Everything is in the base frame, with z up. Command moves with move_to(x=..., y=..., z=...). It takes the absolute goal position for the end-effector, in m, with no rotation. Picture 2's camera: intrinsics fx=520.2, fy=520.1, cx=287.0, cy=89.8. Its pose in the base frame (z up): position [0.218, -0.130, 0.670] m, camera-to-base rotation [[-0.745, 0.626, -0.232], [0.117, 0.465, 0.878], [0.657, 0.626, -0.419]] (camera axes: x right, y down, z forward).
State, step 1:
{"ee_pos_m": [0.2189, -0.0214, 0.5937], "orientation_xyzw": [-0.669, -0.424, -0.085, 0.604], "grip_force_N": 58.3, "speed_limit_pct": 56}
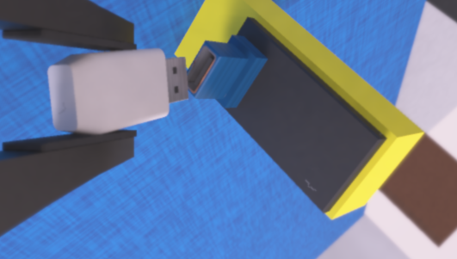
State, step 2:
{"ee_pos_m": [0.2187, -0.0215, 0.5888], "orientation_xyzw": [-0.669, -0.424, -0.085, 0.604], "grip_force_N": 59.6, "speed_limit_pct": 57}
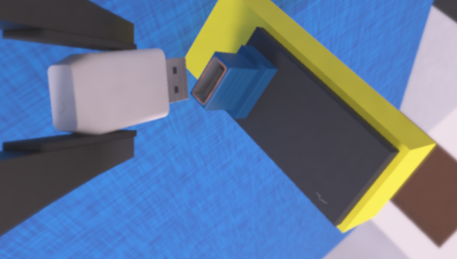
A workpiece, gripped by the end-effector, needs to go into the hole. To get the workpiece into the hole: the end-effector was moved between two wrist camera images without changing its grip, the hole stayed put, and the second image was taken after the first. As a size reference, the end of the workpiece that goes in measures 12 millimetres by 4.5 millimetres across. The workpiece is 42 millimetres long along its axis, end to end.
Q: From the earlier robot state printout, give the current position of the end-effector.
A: [0.2187, -0.0215, 0.5888]
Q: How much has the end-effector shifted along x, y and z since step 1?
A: [-0.0002, -0.0001, -0.0049]
